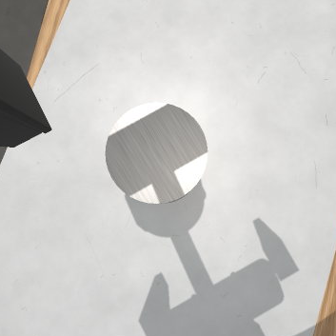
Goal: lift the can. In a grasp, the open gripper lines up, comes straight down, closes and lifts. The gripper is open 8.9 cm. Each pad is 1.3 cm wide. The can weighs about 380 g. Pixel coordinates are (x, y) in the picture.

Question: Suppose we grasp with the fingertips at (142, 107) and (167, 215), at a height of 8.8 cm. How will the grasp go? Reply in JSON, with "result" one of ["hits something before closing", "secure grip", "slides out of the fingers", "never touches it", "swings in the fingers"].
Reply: {"result": "secure grip"}
